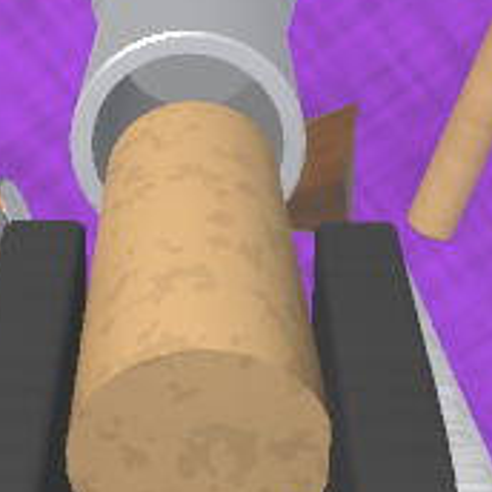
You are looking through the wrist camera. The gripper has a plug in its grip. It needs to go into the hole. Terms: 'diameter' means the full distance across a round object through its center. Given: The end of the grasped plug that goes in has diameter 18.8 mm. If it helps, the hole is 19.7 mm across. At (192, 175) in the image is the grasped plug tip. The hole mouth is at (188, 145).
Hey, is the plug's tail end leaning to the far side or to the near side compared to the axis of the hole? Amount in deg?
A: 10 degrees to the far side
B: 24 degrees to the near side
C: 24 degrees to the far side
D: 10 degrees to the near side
A

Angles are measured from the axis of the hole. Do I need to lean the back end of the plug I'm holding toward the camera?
Yes.

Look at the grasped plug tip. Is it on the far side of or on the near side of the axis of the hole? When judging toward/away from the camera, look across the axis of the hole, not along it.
Far side

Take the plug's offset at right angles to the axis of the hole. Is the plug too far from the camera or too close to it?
Too far from the camera, by 2 mm.

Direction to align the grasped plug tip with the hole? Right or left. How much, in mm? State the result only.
Left, 1 mm

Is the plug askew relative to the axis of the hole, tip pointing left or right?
Left

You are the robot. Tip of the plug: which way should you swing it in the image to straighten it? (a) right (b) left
a

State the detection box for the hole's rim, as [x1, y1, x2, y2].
[92, 54, 283, 233]

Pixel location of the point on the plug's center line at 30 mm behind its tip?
(199, 397)

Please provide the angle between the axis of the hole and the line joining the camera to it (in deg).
23 degrees

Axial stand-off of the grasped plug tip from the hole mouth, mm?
3 mm

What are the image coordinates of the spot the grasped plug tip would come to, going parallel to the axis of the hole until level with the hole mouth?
(192, 165)

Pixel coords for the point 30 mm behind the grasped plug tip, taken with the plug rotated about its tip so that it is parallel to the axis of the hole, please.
(188, 339)
